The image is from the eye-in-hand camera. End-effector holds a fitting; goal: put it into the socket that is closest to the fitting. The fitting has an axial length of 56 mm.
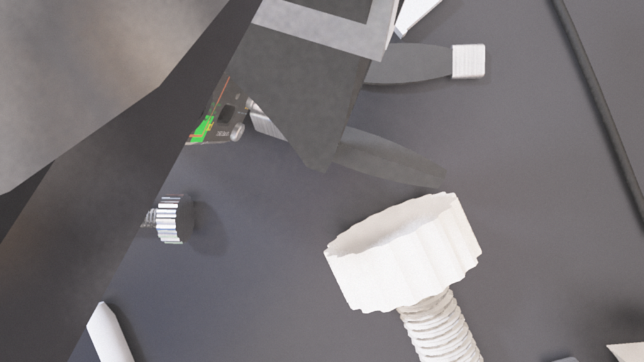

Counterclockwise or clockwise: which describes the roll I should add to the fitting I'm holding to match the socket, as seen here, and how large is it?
Counterclockwise, 25.6°.
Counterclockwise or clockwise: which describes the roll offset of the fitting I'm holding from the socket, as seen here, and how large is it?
Clockwise, 25.6°.
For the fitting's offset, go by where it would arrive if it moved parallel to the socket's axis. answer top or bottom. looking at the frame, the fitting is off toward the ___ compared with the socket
top
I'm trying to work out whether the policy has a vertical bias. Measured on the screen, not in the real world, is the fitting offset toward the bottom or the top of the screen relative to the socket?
Top
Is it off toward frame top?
Yes
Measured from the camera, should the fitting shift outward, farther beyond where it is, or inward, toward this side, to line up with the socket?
Outward
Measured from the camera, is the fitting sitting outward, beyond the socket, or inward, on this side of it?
Inward
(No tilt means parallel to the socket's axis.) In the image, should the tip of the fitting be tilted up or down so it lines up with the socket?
up
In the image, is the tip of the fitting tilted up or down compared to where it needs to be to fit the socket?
down
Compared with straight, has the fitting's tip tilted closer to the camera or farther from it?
Farther from the camera.
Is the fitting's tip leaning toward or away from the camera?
It's leaning away from the camera.
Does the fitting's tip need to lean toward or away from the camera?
It needs to lean toward the camera.
